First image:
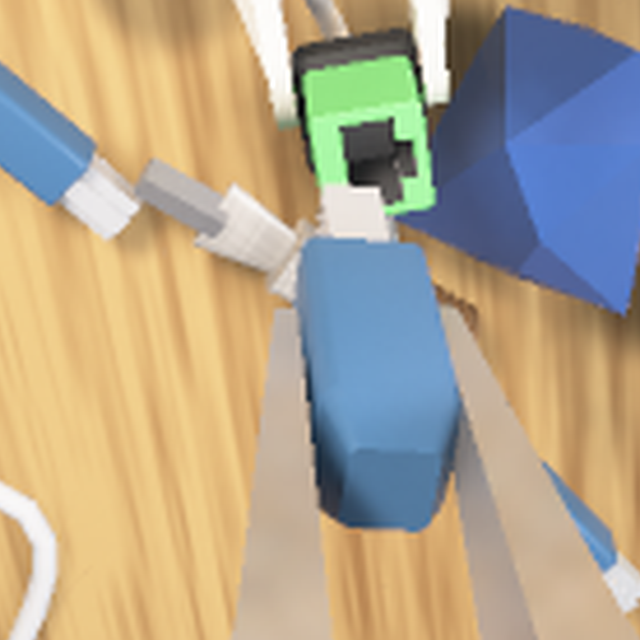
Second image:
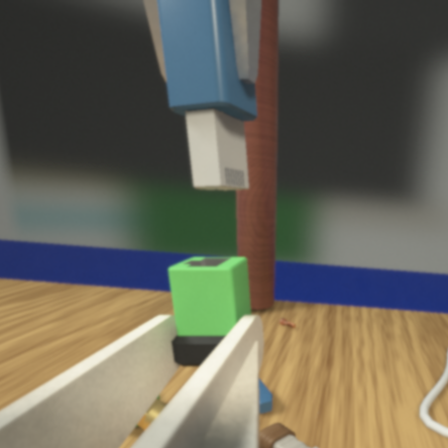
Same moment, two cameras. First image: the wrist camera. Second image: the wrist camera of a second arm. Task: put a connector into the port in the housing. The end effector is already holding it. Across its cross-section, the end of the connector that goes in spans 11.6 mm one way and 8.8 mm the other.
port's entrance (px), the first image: (372, 164)
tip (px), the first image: (344, 229)
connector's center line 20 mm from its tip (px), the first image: (359, 318)
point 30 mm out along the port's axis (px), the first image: (393, 277)
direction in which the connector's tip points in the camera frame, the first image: [-0.05, -0.54, 0.84]
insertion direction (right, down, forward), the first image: [-0.02, -0.51, 0.86]
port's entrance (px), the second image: (210, 262)
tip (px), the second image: (222, 188)
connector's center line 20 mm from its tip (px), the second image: (213, 90)
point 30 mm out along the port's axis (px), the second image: (196, 125)
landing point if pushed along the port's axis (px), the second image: (229, 262)
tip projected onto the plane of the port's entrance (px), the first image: (335, 168)

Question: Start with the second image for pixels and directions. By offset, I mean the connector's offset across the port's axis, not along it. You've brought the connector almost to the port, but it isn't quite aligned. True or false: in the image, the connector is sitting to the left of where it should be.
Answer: False

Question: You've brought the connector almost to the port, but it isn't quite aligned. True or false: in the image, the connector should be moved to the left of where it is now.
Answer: True

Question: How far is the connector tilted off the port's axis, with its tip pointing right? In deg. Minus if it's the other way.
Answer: 0

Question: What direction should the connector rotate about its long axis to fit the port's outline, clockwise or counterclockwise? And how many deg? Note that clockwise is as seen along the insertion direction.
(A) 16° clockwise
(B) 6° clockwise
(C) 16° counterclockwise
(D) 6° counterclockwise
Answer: C

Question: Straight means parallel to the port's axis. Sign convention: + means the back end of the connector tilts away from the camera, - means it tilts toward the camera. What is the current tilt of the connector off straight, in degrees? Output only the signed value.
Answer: +2

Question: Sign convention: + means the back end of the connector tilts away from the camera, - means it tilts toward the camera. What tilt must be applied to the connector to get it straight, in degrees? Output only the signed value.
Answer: -2
